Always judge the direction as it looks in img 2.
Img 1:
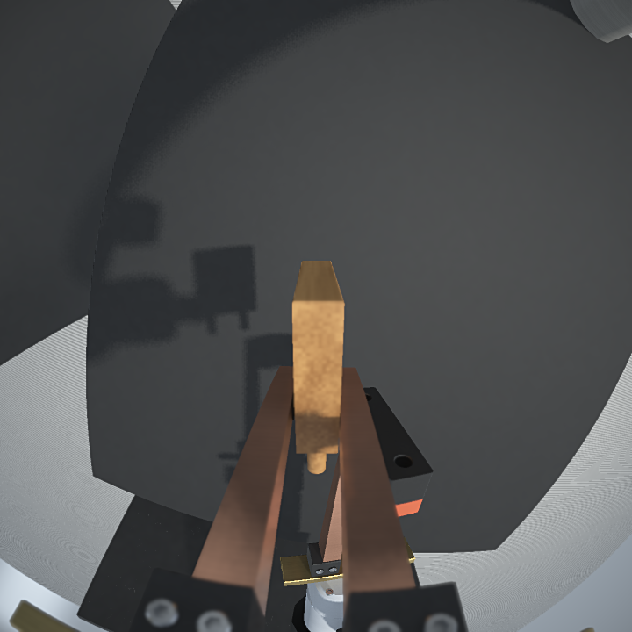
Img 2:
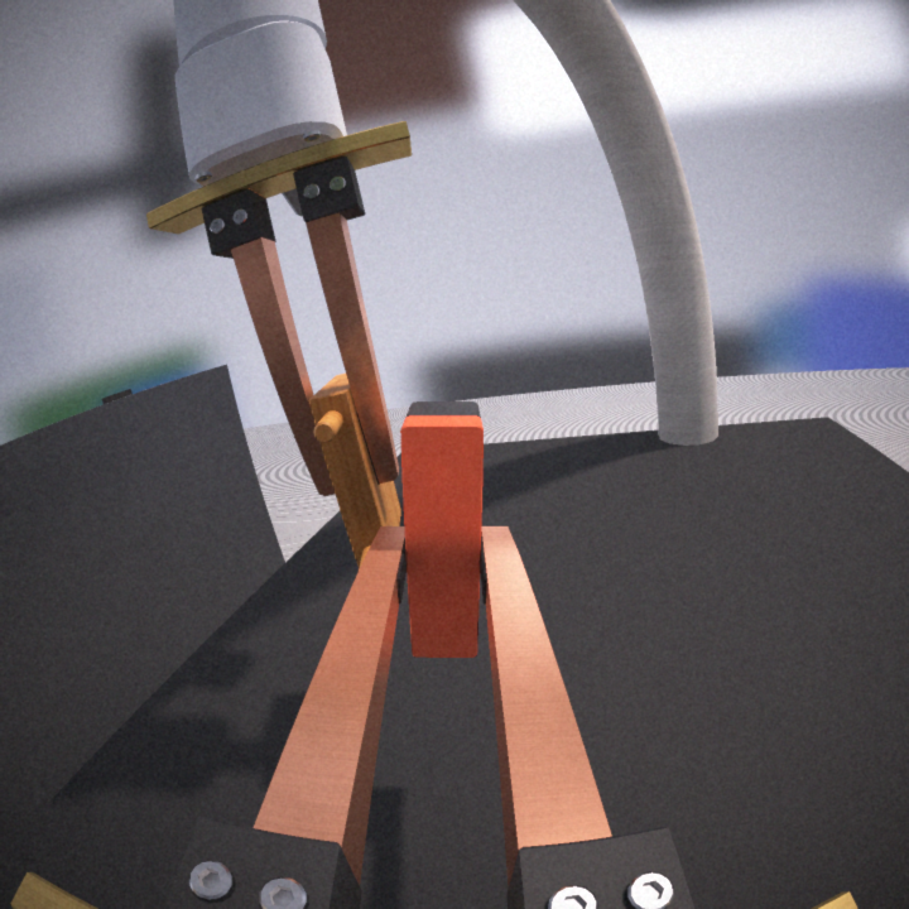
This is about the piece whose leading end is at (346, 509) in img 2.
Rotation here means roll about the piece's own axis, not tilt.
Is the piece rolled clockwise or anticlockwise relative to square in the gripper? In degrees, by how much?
2° clockwise
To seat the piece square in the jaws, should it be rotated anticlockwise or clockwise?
anticlockwise
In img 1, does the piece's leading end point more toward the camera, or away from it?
away
